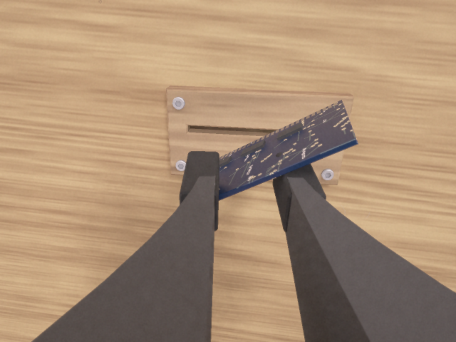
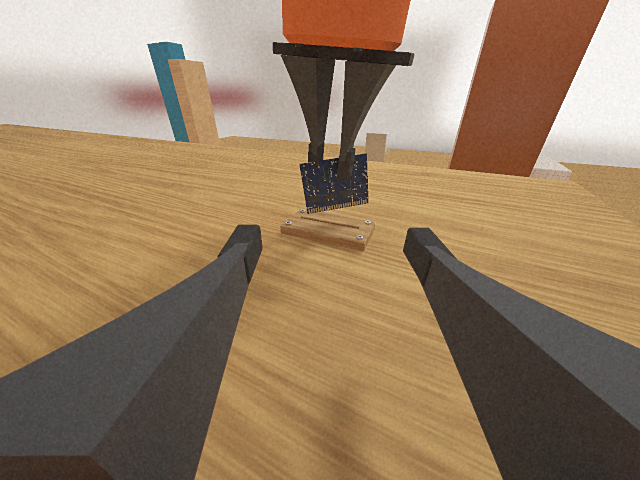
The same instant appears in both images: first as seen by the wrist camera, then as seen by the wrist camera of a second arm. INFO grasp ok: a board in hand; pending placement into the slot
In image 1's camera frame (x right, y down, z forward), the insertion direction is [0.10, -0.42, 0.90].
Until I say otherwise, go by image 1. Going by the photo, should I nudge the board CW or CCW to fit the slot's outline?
Nudge it 31.6° CW.
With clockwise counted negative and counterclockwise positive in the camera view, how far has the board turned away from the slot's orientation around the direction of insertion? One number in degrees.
+31.6°
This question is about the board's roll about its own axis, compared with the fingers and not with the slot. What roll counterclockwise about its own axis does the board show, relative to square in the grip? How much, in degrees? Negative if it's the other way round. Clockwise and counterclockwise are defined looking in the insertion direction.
31.6
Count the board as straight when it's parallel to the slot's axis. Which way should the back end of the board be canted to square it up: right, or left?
It should be canted right.
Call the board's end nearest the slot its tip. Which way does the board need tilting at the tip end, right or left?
Left
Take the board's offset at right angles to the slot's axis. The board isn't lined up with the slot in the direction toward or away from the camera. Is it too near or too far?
Too near
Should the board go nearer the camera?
No
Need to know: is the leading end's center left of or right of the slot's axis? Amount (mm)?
7.7 mm right
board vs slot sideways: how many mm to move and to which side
7.7 mm, left
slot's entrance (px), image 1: (252, 132)
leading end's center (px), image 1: (272, 134)
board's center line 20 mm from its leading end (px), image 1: (265, 153)
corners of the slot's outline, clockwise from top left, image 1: (187, 125), (320, 132), (319, 139), (187, 132)
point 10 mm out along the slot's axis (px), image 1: (252, 140)
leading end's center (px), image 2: (338, 208)
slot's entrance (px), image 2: (328, 222)
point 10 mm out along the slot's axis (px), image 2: (328, 211)
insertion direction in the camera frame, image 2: [0.00, 0.86, 0.52]
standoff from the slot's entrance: 12.9 mm
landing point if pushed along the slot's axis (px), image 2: (337, 221)
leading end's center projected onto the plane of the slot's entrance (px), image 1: (271, 124)
